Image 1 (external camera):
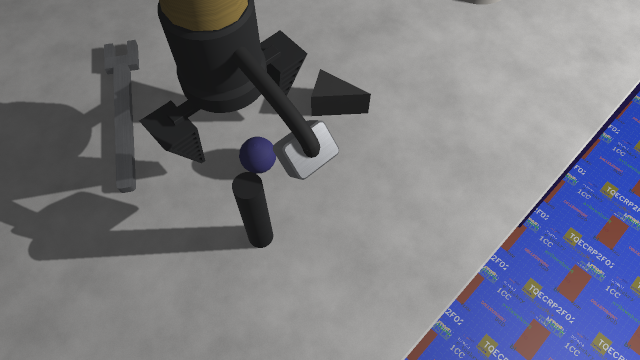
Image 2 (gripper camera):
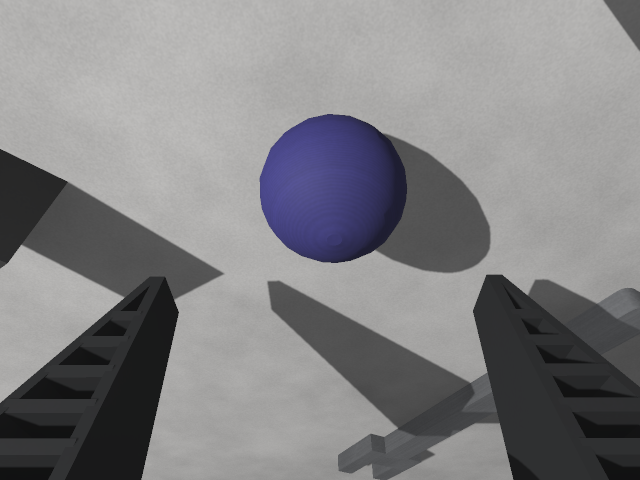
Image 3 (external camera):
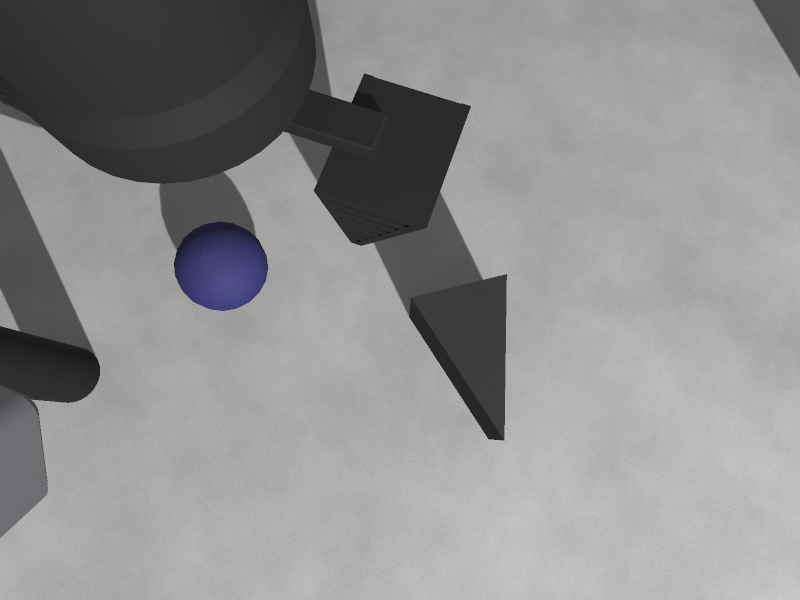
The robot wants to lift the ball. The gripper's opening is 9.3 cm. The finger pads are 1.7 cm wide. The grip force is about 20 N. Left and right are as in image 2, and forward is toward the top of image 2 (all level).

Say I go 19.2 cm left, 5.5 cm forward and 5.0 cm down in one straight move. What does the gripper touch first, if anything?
The triangular block
